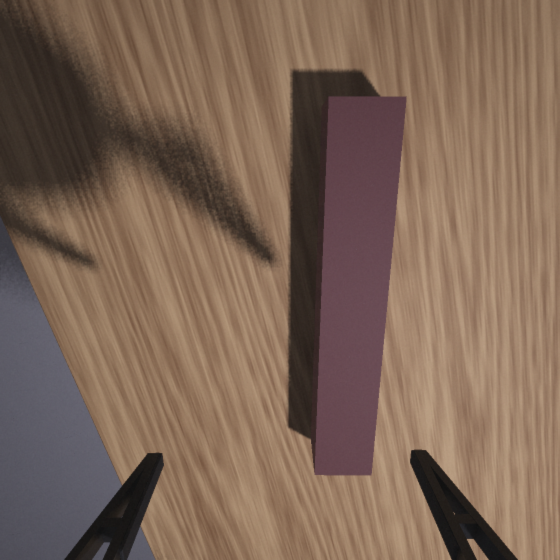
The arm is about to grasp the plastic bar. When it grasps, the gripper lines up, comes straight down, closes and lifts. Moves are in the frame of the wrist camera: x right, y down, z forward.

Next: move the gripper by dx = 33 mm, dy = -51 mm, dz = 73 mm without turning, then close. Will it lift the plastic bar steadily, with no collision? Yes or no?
Yes

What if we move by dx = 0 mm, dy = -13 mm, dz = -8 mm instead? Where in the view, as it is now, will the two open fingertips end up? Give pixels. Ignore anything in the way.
(155, 428) and (418, 425)

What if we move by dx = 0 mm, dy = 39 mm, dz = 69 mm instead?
(205, 471) and (363, 469)

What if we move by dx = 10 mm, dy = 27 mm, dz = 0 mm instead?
(193, 541) and (440, 539)
